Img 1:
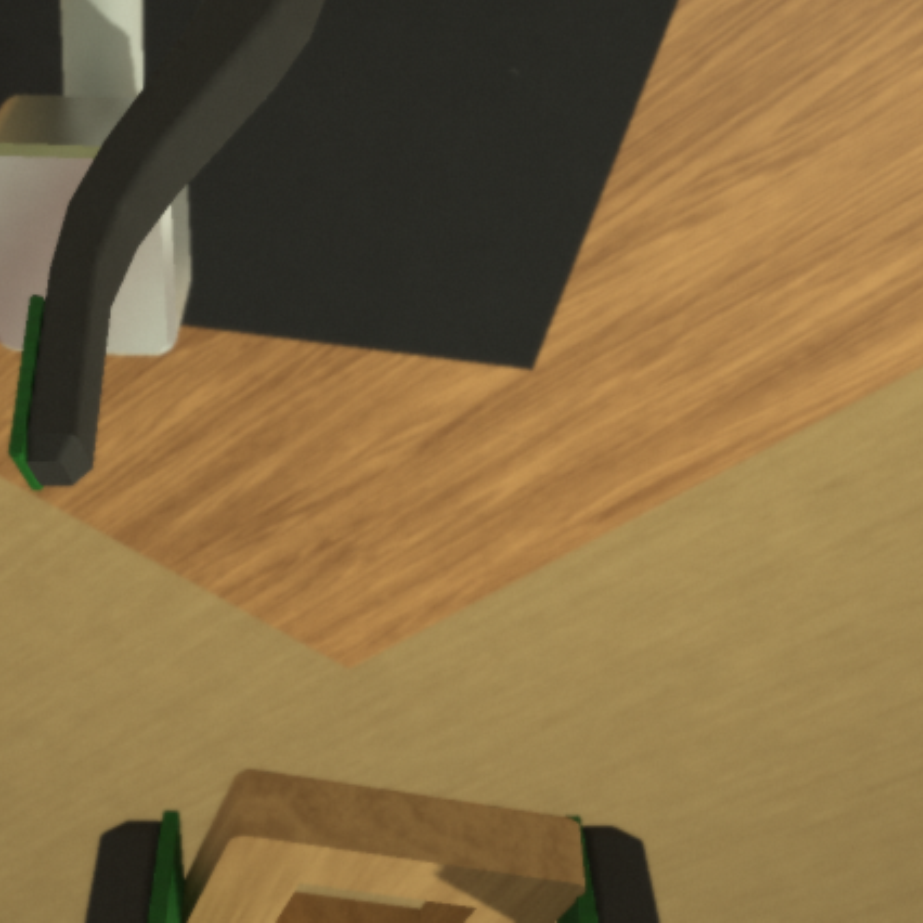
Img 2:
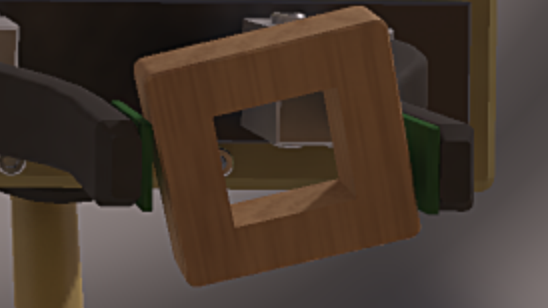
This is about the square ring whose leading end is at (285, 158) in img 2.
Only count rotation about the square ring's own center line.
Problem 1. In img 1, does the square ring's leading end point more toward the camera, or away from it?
Away

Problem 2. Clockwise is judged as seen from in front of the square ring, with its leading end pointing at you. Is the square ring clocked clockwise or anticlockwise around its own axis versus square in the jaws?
Anticlockwise

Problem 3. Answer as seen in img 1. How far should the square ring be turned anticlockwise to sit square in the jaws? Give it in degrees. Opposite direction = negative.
15.0
